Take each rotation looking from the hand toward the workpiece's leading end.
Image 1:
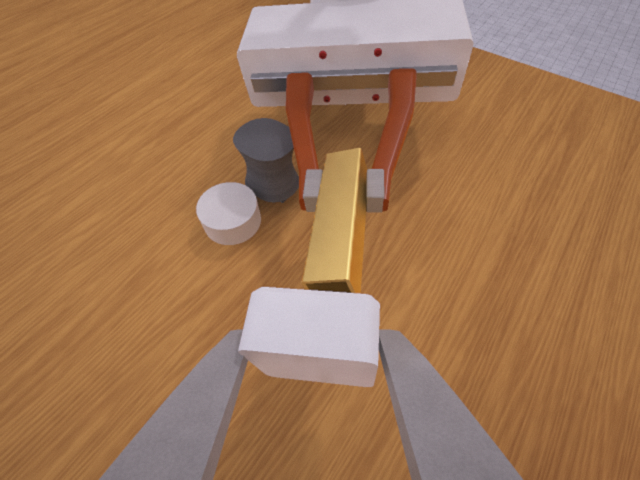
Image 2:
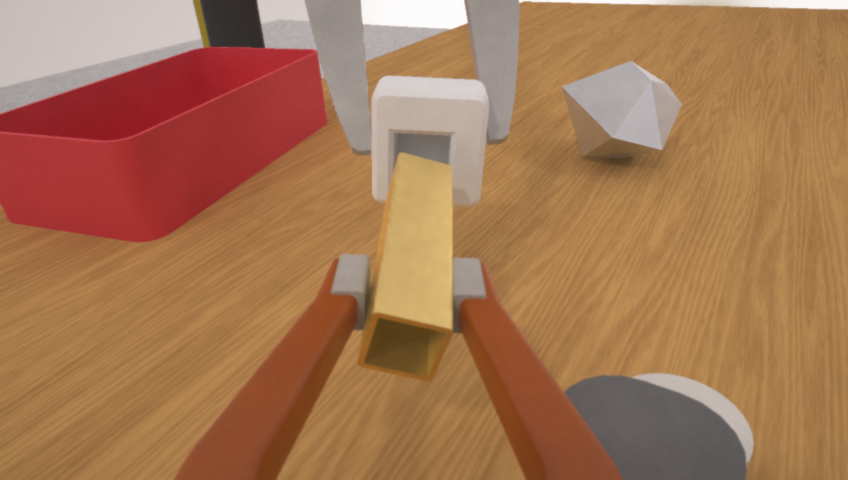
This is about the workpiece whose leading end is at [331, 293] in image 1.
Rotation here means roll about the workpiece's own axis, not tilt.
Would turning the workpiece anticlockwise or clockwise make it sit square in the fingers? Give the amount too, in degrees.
13.3 degrees anticlockwise
